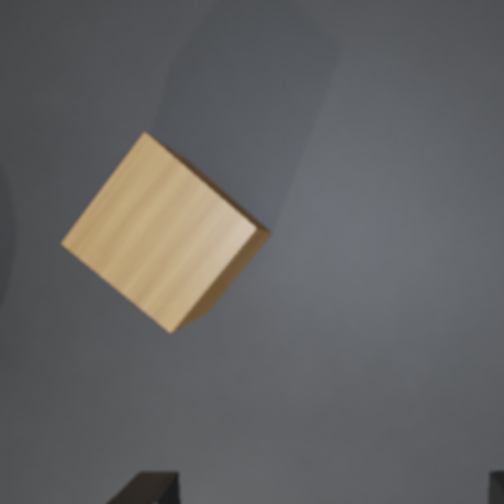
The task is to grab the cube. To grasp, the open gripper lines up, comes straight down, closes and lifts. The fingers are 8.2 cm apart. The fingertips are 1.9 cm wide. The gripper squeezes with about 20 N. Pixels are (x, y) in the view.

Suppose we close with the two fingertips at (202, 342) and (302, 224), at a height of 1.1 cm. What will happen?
A finger catches its edge, and pushes it aside.
